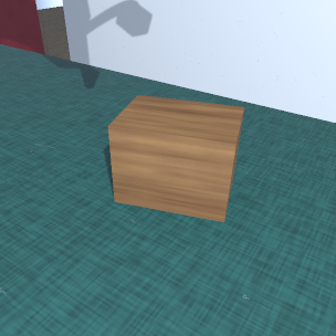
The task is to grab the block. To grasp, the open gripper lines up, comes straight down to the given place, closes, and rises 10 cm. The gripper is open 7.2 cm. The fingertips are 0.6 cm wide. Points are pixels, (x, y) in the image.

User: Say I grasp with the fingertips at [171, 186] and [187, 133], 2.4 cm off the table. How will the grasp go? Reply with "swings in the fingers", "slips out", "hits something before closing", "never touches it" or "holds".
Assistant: holds
